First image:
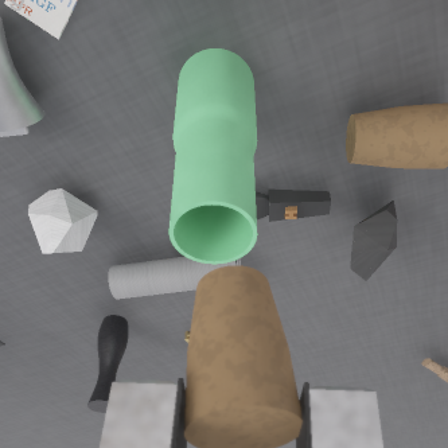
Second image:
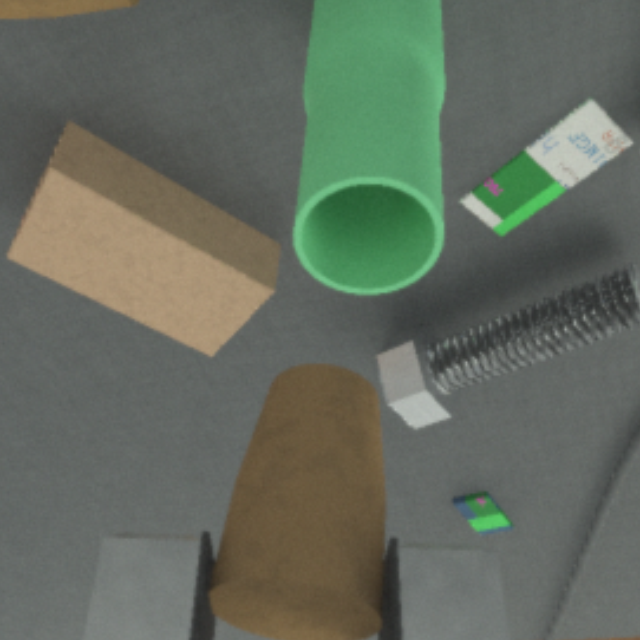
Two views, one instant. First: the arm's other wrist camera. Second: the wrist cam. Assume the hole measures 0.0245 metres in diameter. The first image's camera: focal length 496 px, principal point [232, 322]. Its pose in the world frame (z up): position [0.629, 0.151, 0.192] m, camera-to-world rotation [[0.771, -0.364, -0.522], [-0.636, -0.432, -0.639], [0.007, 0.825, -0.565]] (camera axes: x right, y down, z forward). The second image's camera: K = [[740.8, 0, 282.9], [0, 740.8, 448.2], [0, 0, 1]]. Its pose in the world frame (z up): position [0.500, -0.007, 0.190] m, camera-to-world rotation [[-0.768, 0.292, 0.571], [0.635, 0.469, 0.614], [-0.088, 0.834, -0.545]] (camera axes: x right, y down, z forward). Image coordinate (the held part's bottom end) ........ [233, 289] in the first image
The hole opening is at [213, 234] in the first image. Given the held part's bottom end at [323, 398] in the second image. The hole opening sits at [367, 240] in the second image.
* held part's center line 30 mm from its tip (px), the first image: [241, 393]
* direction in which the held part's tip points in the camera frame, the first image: [-0.06, -0.82, 0.57]
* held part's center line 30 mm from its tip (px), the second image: [301, 556]
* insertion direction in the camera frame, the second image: [0.09, -0.83, 0.54]
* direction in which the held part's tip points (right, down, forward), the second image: [0.14, -0.84, 0.53]
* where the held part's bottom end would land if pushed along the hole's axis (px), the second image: [332, 278]
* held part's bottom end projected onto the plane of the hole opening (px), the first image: [232, 210]

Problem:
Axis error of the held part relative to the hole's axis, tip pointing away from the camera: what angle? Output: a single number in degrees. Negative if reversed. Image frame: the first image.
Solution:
1

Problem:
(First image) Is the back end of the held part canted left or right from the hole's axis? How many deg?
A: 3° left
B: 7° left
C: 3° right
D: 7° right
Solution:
C

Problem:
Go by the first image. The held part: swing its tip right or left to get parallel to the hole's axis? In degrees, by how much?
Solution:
right, 3°

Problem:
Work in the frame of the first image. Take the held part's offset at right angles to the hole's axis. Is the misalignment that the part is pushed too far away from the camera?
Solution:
No

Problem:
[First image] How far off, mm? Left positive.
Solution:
-5.7 mm

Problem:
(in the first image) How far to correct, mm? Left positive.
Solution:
5.7 mm
